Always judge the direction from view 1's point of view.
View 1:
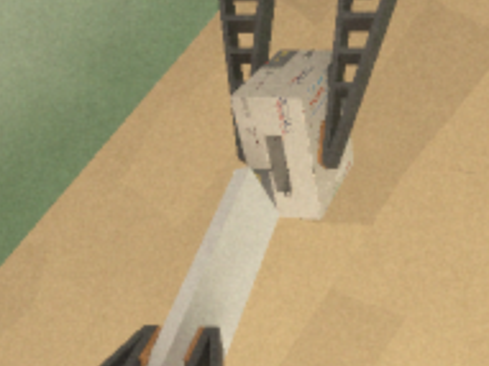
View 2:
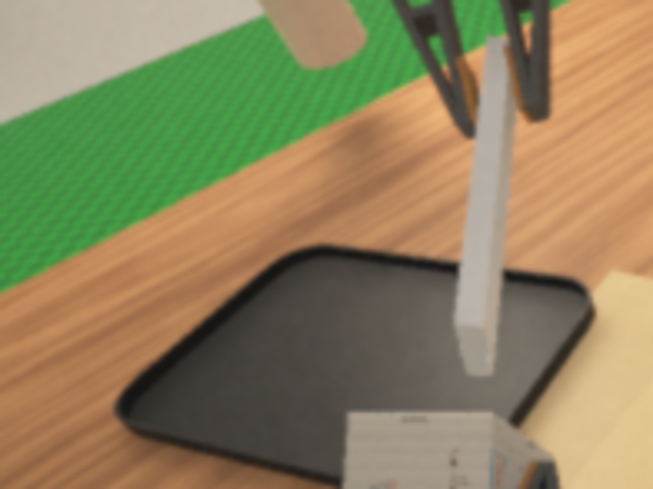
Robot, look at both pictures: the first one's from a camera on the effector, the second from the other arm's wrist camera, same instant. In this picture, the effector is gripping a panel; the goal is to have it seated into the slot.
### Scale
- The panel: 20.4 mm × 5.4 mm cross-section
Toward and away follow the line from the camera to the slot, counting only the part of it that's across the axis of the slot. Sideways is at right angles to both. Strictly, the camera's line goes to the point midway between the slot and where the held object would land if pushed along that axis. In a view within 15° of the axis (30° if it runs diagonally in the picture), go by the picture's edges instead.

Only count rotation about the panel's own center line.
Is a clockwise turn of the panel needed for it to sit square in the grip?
Yes
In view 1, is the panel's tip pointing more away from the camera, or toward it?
Away
